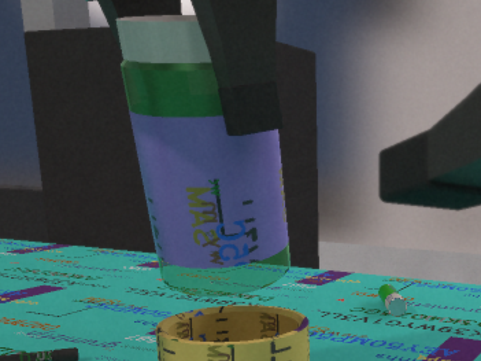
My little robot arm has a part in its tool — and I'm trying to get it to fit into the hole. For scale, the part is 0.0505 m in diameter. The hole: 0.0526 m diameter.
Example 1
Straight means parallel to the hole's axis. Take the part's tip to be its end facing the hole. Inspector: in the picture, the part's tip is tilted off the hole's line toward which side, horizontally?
Right

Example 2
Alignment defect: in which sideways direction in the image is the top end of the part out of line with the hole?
Left

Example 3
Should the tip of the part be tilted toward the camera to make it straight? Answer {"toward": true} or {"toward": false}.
{"toward": true}

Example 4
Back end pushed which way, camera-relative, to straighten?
Away from the camera.
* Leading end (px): [227, 272]
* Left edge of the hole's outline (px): [167, 325]
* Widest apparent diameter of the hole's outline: 131 px
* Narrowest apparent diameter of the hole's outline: 33 px
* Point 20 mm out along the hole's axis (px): [232, 274]
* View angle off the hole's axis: 75°

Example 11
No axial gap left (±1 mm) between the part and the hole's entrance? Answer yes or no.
No
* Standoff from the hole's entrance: 21.1 mm
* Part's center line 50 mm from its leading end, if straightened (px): [221, 144]
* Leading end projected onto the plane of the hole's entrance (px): [230, 322]
